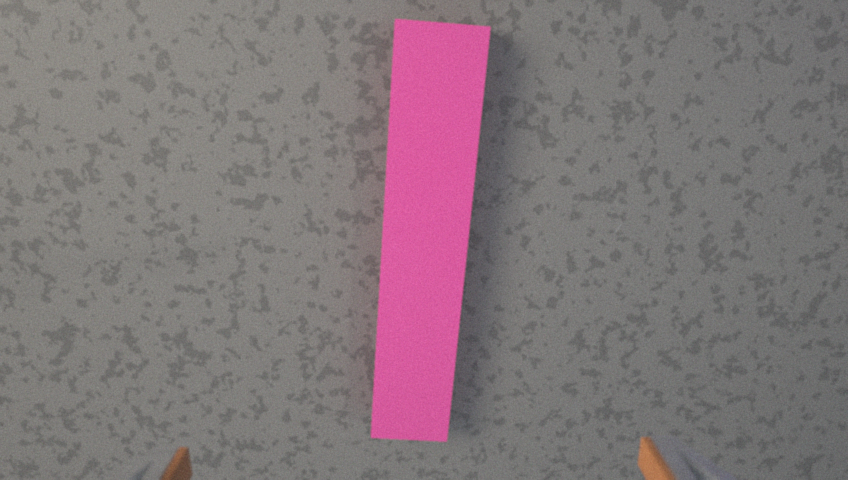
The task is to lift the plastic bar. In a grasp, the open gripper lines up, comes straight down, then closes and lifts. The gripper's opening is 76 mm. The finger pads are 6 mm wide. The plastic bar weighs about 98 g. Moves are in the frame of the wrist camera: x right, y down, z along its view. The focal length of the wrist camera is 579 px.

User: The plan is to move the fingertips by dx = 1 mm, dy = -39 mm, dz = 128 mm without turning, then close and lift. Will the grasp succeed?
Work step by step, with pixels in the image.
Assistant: Open fingertips: (325, 235) and (519, 232)
Their height above the table: 22 mm
Way in: clear.
Between the pads: nothing. They close 4 mm short of it.
Answer: No

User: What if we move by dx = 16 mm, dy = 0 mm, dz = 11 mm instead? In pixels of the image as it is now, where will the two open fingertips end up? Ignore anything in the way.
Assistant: (300, 437) and (701, 429)

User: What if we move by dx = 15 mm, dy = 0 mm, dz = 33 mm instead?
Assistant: (316, 404) and (650, 397)

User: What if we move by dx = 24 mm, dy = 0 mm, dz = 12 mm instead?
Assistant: (342, 435) and (737, 426)
